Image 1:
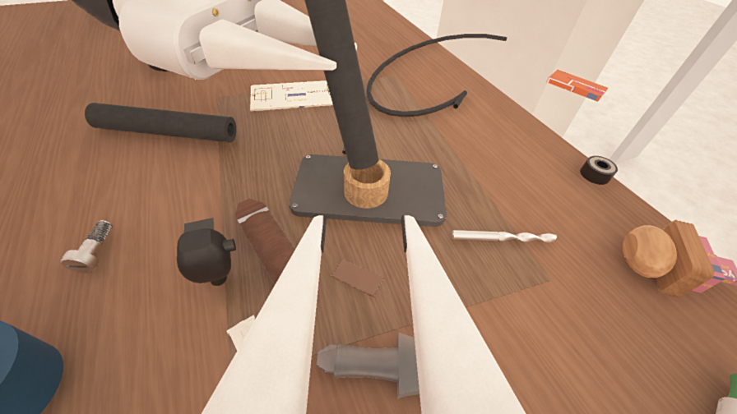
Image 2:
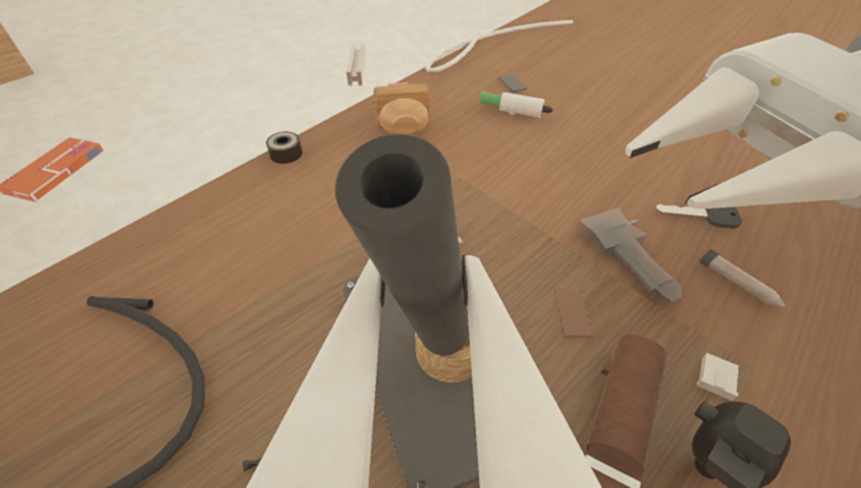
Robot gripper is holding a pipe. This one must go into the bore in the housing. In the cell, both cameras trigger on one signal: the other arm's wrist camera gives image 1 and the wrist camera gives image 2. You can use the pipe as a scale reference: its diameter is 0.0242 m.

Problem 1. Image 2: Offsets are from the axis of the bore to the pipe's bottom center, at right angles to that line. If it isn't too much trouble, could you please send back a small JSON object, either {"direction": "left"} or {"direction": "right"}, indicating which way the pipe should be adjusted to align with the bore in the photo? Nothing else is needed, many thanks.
{"direction": "right"}
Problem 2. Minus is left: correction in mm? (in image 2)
4 mm
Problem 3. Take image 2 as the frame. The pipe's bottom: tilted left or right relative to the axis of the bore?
right
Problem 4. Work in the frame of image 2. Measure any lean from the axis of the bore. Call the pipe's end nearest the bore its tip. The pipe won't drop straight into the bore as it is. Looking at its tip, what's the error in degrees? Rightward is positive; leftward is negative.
+5.0°
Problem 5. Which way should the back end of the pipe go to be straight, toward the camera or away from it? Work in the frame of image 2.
Away from the camera, by 19.7°.
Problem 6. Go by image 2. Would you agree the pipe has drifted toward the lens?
Yes
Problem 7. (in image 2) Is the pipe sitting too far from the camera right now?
No
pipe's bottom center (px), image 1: [363, 161]
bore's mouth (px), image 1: [367, 171]
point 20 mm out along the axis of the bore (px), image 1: [368, 151]
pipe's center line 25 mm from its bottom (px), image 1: [356, 132]
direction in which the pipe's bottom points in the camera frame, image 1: [0.20, 0.81, 0.55]
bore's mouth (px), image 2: [452, 325]
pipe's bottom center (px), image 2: [444, 330]
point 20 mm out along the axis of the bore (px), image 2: [454, 301]
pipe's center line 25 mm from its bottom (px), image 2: [439, 316]
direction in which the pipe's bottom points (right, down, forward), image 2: [0.11, 0.40, 0.91]
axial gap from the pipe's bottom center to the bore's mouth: 0.4 cm
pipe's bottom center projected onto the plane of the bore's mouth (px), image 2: [443, 334]
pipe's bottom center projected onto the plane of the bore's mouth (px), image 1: [363, 166]
